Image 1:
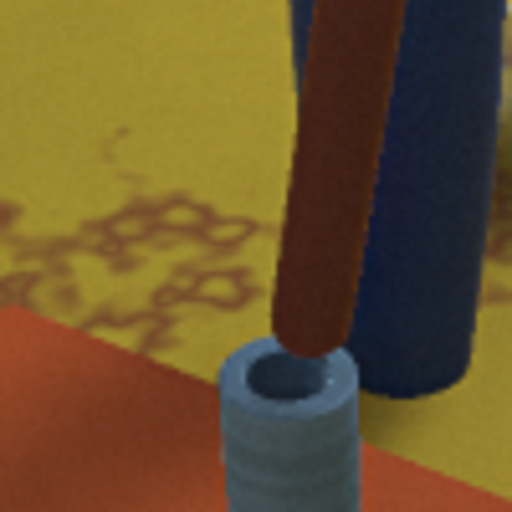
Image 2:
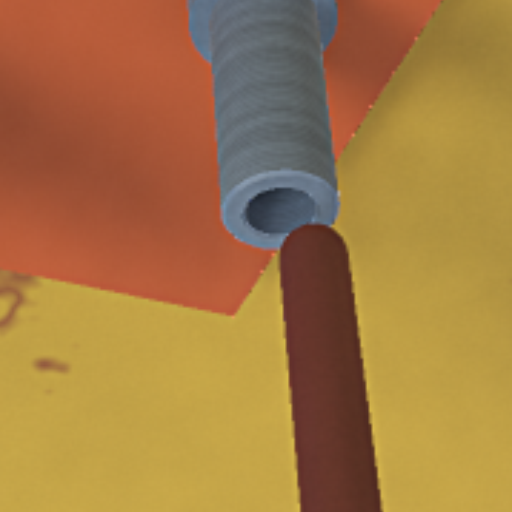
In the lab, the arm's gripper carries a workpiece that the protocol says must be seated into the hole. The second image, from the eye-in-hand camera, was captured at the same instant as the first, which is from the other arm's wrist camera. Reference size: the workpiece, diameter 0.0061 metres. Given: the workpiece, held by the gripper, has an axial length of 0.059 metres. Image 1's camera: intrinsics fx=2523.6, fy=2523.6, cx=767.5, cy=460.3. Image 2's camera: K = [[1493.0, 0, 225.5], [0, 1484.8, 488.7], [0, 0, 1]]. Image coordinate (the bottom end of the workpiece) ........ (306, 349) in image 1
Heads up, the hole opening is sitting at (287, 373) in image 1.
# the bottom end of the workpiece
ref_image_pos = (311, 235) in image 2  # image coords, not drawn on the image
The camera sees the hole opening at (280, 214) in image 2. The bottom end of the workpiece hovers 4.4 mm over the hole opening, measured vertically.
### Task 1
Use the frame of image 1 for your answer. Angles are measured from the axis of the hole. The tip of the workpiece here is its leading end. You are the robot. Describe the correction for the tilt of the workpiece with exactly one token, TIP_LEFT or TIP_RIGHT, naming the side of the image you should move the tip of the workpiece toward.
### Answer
TIP_RIGHT
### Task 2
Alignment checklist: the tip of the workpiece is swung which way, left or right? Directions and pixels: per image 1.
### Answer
left
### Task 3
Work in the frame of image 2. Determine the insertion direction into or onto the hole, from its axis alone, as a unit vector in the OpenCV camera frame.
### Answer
[-0.05, -0.86, 0.51]
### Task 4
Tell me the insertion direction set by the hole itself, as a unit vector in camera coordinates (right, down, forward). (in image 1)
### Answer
[-0.08, 0.76, 0.64]
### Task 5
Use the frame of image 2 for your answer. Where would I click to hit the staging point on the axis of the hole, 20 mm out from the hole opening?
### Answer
(297, 396)
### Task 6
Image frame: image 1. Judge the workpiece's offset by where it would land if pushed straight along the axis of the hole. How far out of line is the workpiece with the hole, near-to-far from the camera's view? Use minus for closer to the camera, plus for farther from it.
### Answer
-2.7 mm
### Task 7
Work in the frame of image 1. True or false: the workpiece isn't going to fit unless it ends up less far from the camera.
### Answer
False
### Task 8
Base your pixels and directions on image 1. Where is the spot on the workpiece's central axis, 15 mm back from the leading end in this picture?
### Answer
(331, 189)
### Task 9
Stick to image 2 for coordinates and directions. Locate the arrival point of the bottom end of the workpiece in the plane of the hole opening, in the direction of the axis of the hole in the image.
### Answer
(307, 197)
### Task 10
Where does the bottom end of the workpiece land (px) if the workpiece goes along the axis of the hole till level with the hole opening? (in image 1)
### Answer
(308, 394)
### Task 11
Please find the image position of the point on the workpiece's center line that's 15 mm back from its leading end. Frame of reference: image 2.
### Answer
(324, 356)
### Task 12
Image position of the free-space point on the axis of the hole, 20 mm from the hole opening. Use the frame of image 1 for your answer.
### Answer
(275, 158)
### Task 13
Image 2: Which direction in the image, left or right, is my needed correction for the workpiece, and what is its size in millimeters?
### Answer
Left, 2.5 mm
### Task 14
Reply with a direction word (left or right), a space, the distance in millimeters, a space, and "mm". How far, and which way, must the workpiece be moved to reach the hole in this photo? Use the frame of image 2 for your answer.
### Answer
left 2.5 mm
